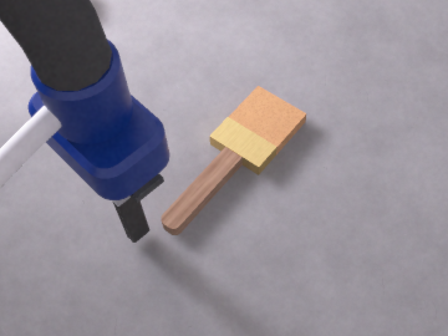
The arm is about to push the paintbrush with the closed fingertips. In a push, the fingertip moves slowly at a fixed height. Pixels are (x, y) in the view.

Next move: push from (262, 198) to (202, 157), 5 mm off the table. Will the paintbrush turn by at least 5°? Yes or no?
Yes
